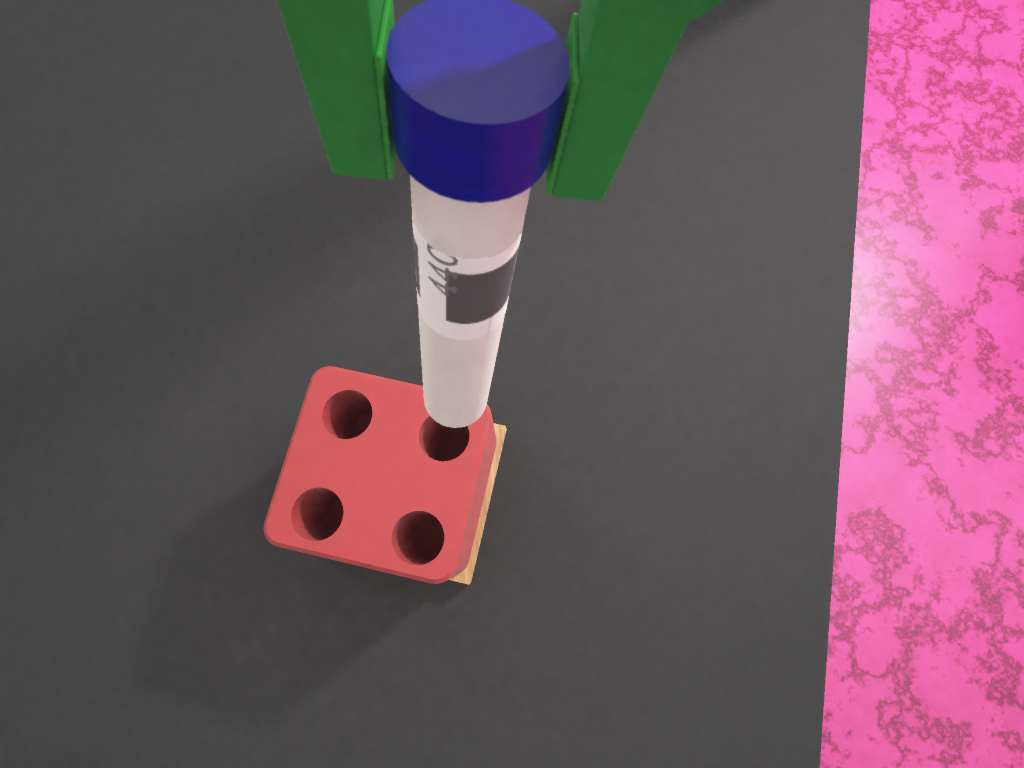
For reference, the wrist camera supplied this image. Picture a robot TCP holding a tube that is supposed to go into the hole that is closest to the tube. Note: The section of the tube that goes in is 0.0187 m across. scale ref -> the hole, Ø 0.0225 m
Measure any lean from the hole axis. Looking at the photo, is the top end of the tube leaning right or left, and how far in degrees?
Right, 7°
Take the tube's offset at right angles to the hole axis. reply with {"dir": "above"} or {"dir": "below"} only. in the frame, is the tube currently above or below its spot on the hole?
{"dir": "below"}
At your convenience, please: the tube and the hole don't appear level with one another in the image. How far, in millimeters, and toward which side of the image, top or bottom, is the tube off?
Toward the bottom, 3.8 mm
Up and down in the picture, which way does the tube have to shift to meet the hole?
Up
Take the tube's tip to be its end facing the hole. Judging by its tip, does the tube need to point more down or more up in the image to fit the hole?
up
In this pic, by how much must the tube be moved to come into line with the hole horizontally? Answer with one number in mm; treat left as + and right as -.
+13.9 mm
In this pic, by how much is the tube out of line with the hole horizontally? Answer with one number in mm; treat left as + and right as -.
-13.9 mm
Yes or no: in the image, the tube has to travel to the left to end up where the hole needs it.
Yes
